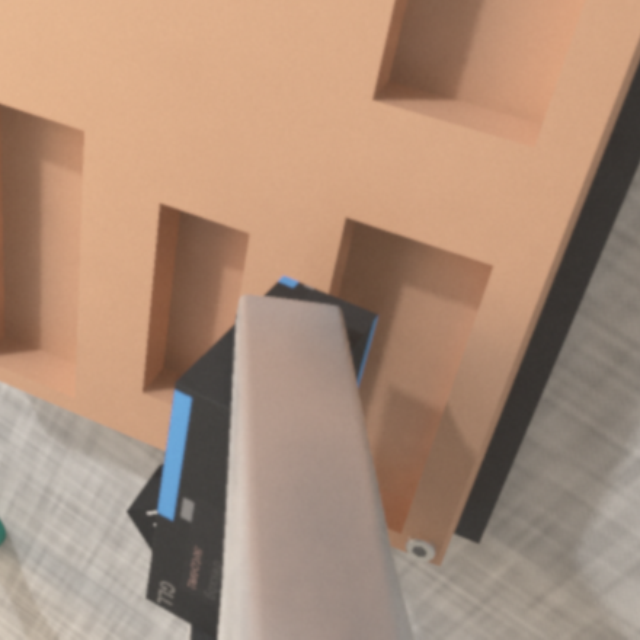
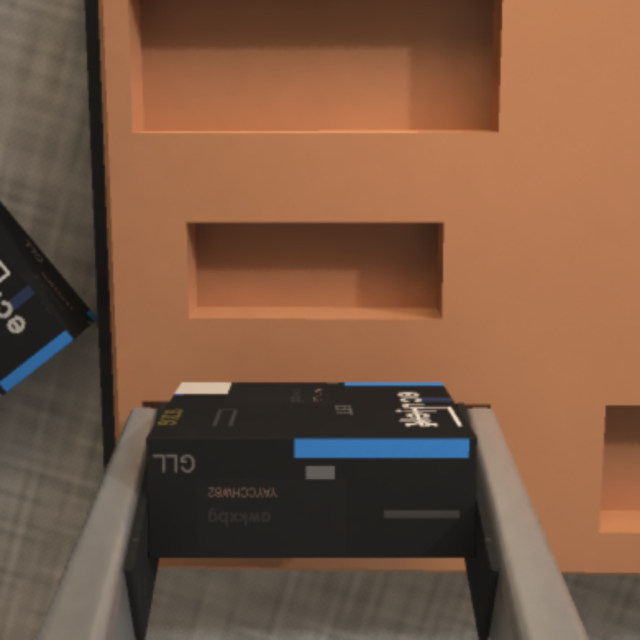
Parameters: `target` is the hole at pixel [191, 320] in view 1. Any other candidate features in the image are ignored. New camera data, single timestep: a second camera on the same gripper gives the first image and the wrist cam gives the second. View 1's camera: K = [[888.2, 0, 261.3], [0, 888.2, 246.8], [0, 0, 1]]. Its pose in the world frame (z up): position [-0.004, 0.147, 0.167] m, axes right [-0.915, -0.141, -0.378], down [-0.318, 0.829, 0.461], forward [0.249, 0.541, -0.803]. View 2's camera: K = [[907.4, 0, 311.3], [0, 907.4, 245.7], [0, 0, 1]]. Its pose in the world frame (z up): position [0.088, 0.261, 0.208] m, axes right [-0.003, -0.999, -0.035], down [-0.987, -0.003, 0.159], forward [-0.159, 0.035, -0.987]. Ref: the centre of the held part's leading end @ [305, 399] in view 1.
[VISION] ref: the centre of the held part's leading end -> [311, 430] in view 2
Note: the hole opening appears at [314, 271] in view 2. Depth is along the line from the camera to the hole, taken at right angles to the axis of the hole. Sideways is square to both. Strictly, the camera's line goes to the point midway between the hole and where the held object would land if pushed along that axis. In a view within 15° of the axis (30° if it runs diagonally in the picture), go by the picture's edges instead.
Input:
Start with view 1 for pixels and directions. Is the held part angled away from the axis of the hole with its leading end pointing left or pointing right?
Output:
right
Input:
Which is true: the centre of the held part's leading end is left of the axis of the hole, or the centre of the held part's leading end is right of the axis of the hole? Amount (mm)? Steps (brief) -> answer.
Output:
Leading end at [305, 399], hole at [191, 320]
Gap along the axis ≈ 10.2 mm
Pushed straight in, it lands at [321, 370]
Its miss has a component of 135.7 px right
Scale that way ≈ 4.69 px/mm
Offset = 135.7 / 4.69 = 28.9 mm
=> right, 28.9 mm
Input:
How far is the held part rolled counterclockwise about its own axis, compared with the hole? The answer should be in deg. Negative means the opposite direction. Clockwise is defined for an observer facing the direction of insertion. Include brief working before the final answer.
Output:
Across its leading end, its midline runs from [262, 380] to [349, 420]
Matched to the hole, that would run from [262, 380] to [349, 420]
So it's rolled about 0°
=> 0
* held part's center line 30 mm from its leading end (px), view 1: [233, 493]
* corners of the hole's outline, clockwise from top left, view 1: [159, 202], [249, 233], [219, 424], [142, 392]
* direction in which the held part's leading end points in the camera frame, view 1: [0.45, -0.40, 0.80]
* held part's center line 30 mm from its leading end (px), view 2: [311, 479]
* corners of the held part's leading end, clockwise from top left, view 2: [181, 382], [441, 382], [440, 478], [182, 478]
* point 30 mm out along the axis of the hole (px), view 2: [309, 303]
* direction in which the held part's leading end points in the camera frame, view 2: [0.00, -0.07, 1.00]
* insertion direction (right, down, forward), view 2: [0.03, -0.16, 0.99]
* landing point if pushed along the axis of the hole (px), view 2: [313, 413]
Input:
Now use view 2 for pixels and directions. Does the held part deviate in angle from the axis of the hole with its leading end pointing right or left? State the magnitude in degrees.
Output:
left, 1°
